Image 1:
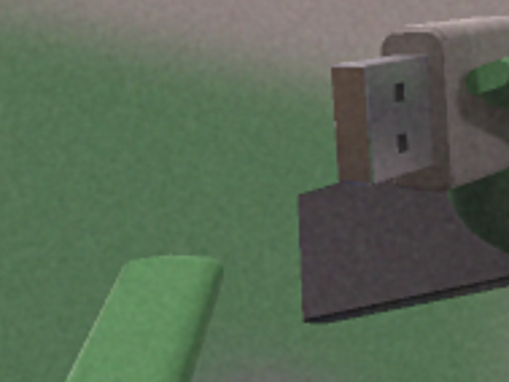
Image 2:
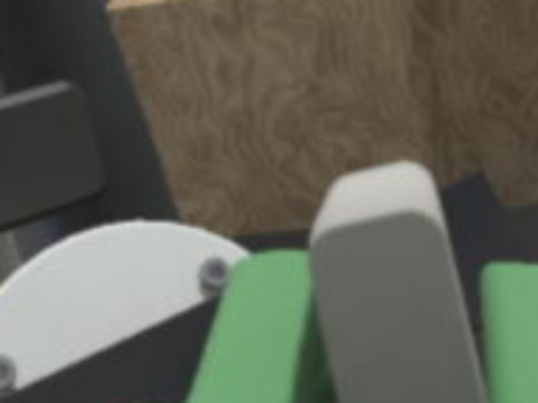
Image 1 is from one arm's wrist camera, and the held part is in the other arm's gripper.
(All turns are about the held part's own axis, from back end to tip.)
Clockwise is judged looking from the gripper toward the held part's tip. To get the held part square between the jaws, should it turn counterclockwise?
No
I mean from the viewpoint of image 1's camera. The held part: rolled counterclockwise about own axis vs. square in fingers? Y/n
No
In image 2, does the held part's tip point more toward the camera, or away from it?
Away
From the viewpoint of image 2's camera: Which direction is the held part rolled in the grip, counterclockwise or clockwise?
Counterclockwise
